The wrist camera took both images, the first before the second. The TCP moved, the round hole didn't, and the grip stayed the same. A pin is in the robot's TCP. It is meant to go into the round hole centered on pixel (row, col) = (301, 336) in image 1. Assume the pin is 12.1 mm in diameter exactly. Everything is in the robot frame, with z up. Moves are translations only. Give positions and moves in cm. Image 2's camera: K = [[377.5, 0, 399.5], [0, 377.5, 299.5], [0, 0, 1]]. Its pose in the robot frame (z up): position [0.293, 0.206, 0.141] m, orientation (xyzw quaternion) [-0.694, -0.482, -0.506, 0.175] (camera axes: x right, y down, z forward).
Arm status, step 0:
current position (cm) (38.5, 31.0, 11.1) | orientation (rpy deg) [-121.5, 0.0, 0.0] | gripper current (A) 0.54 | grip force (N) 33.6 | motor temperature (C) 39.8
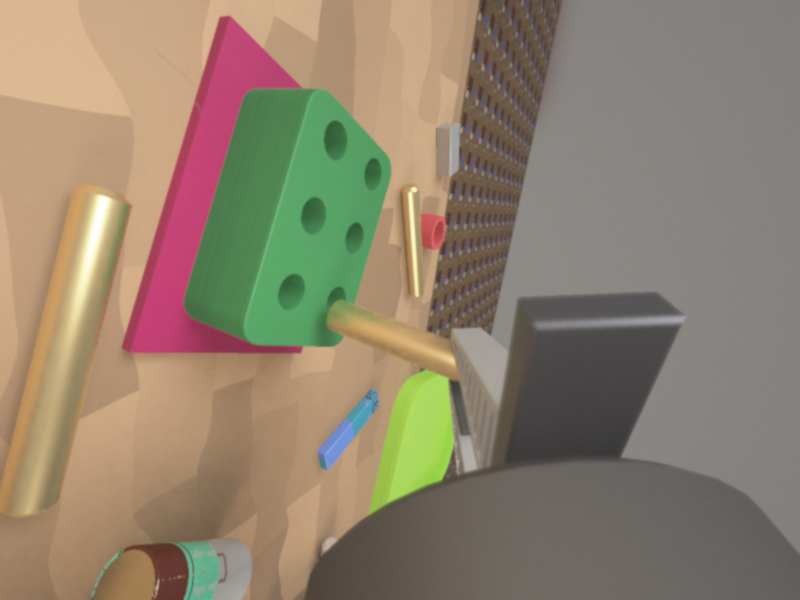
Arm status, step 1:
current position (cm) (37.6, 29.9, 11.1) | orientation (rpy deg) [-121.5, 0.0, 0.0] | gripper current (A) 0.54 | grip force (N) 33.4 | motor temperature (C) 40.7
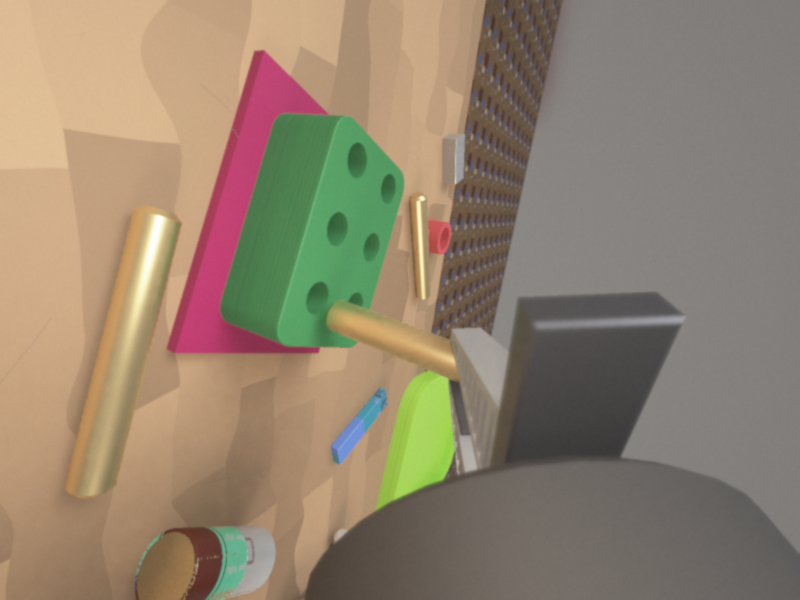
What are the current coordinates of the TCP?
(37.6, 29.9, 11.1)
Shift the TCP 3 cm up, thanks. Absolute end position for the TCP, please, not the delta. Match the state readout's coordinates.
(37.6, 29.9, 14.1)
